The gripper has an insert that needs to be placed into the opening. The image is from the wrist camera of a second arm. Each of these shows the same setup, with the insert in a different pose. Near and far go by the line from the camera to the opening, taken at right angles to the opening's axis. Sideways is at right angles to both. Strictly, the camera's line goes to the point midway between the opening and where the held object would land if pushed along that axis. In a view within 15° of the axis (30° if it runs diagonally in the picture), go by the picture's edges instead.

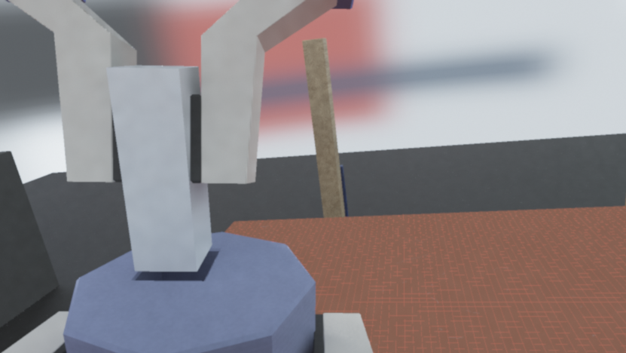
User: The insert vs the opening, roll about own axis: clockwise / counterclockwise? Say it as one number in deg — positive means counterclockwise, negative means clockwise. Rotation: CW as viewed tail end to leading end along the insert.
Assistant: 0
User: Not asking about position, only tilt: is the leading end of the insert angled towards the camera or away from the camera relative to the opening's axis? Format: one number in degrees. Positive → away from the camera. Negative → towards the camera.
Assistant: 0
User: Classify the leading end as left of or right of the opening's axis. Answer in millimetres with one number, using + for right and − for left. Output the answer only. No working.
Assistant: -1
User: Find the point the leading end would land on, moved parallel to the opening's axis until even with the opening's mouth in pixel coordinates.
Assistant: (176, 263)
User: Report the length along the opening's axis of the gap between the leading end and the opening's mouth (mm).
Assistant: 1 mm

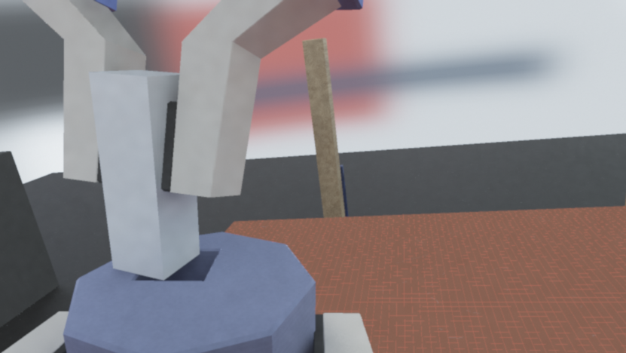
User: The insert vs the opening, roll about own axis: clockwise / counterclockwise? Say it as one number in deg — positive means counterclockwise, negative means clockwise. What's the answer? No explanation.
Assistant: -19
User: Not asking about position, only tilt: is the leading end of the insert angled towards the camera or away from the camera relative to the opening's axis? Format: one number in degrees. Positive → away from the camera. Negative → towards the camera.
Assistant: 1
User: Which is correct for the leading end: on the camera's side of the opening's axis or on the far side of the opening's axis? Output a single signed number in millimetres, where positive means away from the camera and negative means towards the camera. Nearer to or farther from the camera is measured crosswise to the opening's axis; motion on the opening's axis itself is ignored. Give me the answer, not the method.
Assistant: 2
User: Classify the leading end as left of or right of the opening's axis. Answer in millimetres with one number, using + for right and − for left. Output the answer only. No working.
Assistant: -4
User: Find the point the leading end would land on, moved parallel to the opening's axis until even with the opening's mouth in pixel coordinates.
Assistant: (158, 262)
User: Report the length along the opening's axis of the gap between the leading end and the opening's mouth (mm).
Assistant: 0 mm

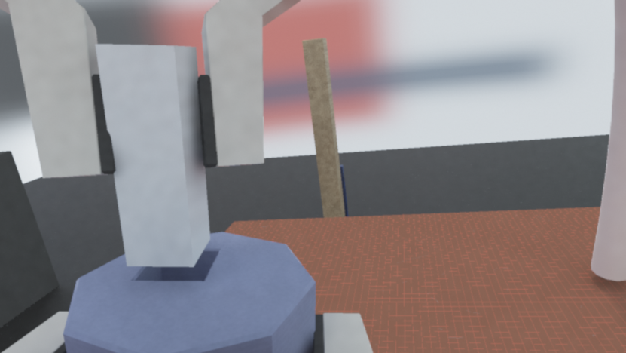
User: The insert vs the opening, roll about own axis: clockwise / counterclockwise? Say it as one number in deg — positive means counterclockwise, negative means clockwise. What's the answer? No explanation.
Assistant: 0
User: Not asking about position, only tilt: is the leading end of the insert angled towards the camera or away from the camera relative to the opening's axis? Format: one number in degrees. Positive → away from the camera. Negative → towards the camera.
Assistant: 0
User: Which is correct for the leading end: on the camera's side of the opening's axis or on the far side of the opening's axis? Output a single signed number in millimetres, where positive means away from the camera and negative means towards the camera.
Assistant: -5
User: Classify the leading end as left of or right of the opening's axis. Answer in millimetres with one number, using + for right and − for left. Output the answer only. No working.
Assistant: -1
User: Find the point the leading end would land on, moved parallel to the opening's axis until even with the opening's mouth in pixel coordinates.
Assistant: (173, 274)
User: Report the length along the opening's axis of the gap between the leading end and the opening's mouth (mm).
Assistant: 5 mm

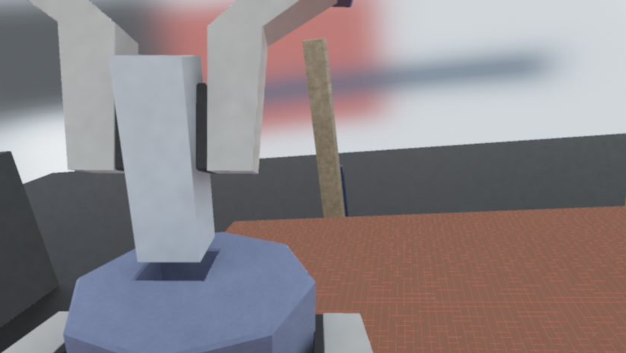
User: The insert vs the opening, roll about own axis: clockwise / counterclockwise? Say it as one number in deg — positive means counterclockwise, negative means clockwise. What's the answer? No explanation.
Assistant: 0
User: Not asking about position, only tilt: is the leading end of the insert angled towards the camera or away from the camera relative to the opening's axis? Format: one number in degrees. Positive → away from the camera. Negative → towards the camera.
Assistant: 0
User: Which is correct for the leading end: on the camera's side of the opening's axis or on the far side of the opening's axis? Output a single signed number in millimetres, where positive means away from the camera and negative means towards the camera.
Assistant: 0
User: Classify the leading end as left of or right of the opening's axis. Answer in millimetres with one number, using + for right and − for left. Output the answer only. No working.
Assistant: 0
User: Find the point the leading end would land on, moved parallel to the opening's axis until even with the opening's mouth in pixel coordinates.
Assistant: (180, 263)
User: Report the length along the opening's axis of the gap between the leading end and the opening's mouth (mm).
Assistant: 4 mm

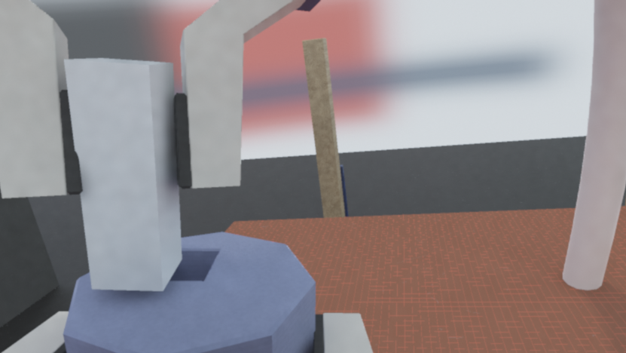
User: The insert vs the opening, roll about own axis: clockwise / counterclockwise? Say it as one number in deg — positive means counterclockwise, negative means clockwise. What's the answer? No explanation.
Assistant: 2
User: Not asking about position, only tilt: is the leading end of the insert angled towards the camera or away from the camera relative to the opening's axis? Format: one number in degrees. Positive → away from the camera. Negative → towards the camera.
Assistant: 1
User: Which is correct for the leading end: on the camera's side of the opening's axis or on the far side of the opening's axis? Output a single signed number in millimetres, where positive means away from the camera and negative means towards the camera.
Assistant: -7
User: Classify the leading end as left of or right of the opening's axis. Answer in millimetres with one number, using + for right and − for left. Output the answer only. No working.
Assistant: -8
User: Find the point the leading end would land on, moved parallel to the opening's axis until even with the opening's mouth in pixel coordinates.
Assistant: (142, 284)
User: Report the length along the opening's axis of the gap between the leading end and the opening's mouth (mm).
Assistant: 3 mm

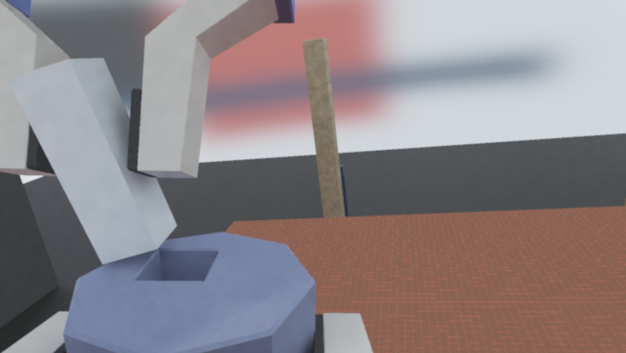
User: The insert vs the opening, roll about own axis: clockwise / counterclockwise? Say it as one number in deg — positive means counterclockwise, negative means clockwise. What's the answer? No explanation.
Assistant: -1
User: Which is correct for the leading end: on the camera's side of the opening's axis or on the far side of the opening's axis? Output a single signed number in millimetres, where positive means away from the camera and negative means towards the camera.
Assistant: 7
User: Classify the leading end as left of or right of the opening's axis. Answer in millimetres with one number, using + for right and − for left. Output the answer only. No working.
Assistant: -7
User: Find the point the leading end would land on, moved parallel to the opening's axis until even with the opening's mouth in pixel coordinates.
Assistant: (143, 254)
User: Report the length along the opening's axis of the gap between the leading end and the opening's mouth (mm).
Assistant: 3 mm

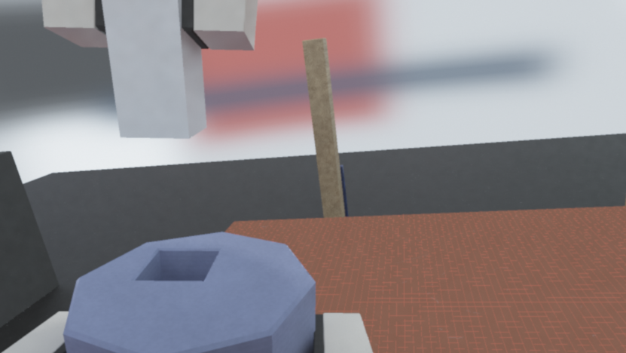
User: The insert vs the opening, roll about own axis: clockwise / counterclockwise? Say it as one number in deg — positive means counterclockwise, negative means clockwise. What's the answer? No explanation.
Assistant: 0
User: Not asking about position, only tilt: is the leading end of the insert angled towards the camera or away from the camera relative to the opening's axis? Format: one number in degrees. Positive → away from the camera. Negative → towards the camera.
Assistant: 0
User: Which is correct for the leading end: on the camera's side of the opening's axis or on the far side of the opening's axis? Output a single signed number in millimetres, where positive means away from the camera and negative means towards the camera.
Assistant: 0
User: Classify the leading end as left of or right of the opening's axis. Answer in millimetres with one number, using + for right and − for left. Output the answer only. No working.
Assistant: 0
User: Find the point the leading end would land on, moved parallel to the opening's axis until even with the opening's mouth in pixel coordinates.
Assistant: (179, 263)
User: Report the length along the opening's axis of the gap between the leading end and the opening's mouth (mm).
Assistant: 29 mm

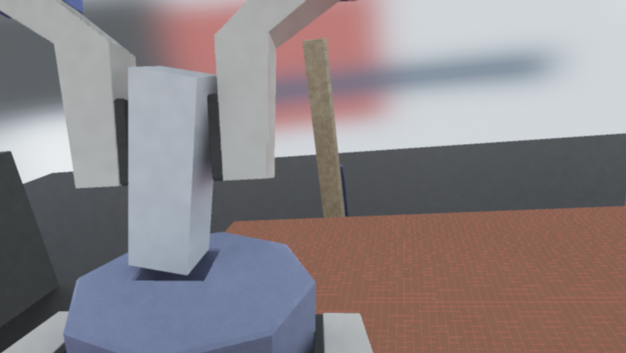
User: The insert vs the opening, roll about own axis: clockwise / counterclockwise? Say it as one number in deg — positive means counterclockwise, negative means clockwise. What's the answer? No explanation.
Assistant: -6
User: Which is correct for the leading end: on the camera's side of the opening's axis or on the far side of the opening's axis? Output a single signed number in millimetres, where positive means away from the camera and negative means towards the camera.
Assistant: 2
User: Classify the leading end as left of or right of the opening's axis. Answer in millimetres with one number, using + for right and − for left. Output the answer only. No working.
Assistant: -2
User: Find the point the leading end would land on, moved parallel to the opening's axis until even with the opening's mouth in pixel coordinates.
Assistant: (171, 260)
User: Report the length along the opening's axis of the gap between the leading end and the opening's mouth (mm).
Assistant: 1 mm
